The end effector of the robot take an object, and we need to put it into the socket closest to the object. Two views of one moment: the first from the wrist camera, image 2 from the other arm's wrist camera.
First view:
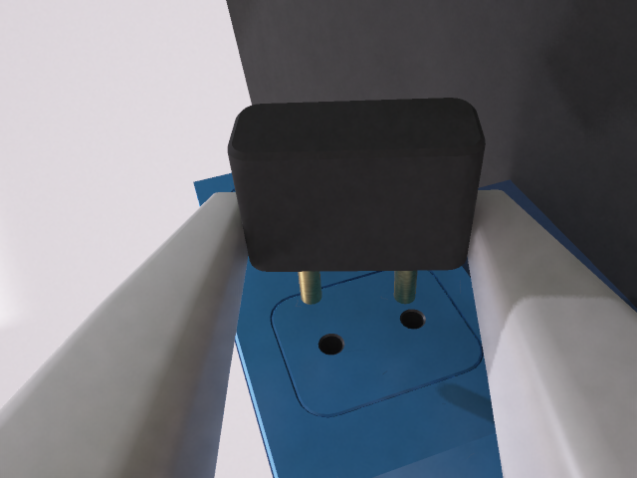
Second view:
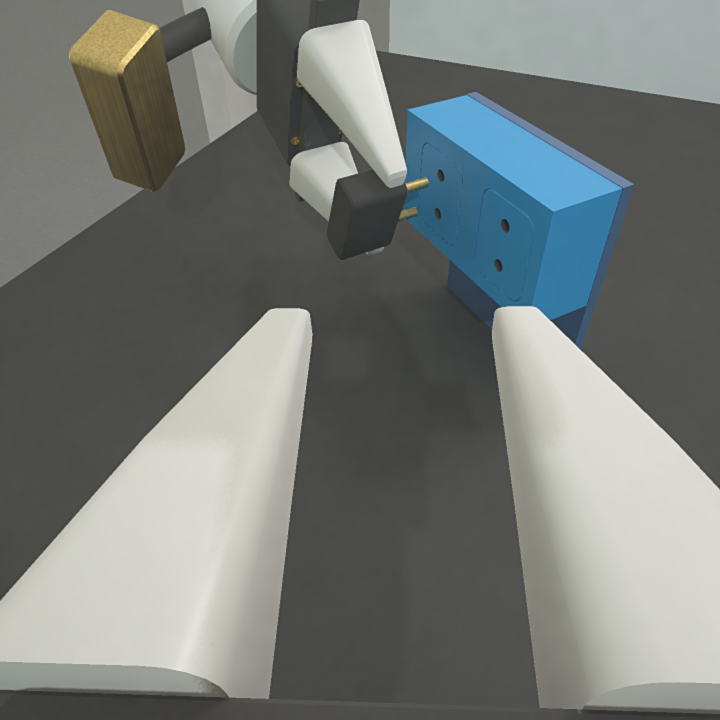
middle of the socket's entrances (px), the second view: x=439, y=195
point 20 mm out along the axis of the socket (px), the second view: x=400, y=206
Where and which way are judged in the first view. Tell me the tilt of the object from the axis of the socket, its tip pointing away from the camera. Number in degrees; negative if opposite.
-0.2
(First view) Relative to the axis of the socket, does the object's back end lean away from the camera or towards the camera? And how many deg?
away, 0.2°
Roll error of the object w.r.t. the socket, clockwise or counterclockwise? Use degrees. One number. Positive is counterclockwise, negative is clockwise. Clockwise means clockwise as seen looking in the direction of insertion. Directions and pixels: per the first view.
-21.2
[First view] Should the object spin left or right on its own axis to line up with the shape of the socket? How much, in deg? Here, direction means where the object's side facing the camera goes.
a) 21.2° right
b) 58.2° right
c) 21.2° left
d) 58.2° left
a
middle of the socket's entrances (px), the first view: x=372, y=331
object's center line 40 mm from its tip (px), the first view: x=354, y=129
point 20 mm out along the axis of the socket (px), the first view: x=374, y=267
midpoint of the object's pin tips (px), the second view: x=421, y=197
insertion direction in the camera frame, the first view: [0.05, 0.73, 0.68]
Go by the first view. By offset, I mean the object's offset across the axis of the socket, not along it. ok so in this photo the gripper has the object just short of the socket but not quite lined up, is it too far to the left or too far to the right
too far to the left
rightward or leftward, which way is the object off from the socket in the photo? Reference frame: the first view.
leftward
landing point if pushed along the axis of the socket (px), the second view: x=441, y=191
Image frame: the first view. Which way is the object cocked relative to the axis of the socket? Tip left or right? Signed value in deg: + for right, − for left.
0.5
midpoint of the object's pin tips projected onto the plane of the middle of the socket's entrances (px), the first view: x=358, y=329
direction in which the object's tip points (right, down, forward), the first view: [0.06, 0.73, 0.68]
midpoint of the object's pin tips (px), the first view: x=357, y=297
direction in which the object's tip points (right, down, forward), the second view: [0.88, -0.34, 0.33]
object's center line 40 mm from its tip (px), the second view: x=340, y=221
